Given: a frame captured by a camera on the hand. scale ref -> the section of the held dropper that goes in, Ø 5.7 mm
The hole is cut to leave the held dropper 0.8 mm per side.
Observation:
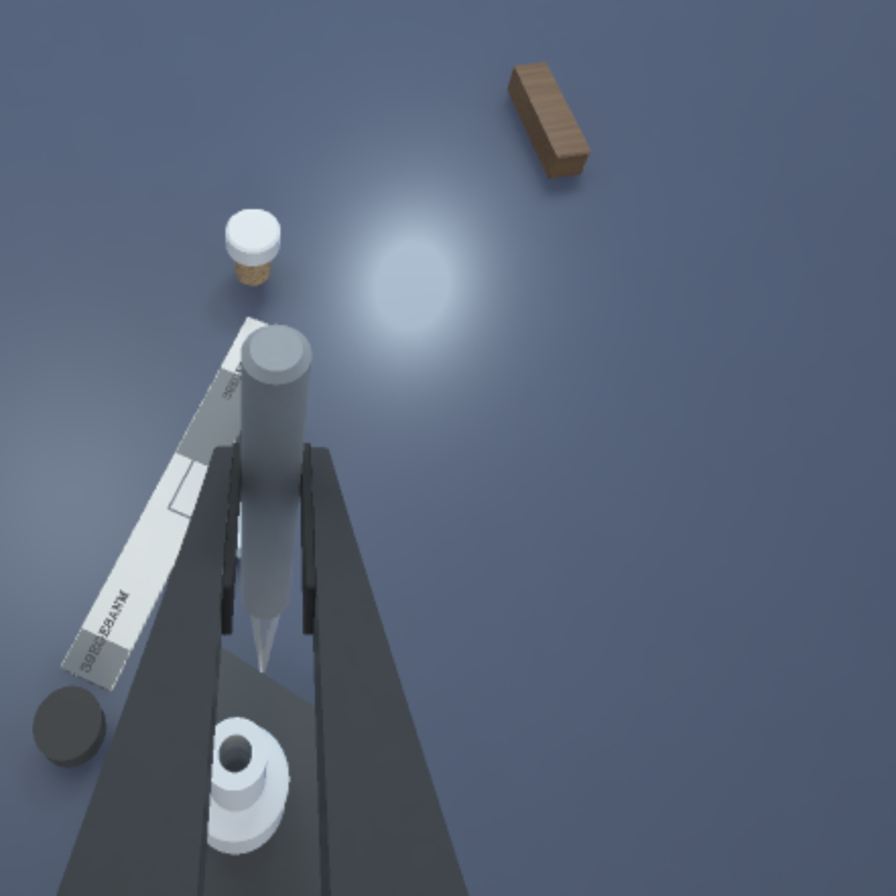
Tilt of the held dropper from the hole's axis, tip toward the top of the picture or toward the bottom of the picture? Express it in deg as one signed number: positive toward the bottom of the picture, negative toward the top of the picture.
5.0
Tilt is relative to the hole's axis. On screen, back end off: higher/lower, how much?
Higher, 5.0°
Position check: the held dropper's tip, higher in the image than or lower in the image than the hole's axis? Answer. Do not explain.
Higher
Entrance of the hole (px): (235, 753)
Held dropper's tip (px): (262, 669)
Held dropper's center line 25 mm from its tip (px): (264, 617)
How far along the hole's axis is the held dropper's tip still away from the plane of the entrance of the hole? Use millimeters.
Unclear when looking along the axis: roughly 36 to 62 mm. A side view would settle it.
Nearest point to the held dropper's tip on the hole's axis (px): (232, 707)
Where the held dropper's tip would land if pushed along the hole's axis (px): (260, 721)
